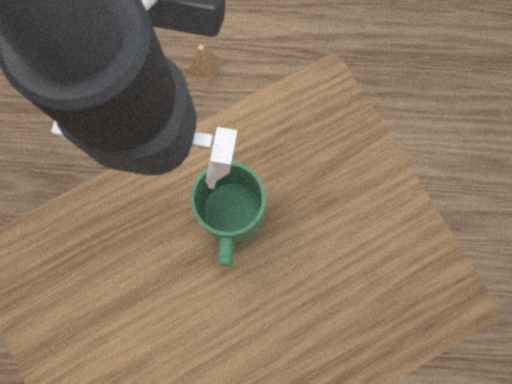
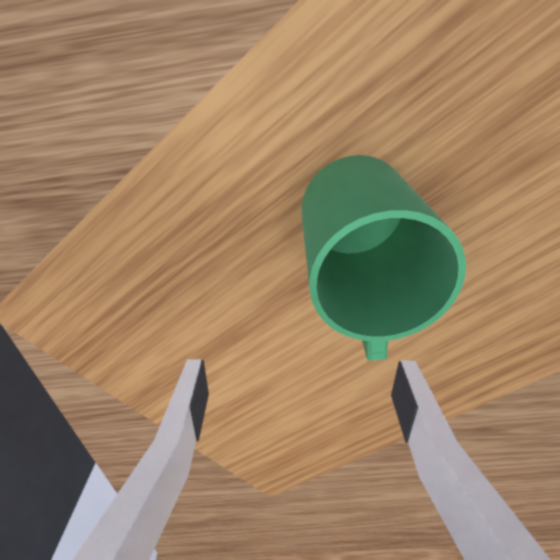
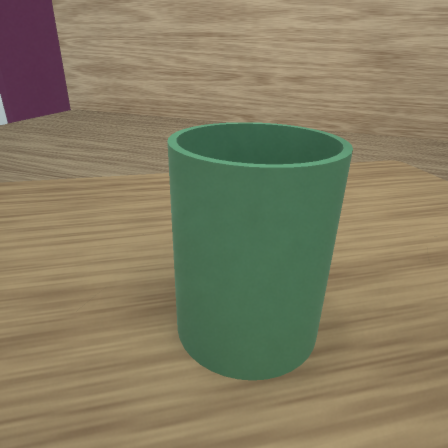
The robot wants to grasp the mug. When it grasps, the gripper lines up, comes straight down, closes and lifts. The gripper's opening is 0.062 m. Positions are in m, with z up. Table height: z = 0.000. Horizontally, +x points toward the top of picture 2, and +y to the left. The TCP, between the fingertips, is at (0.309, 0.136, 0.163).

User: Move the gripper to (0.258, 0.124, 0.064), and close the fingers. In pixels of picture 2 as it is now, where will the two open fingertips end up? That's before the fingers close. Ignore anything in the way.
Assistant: (262, 316) and (360, 316)

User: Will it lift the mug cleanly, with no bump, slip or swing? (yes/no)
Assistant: no
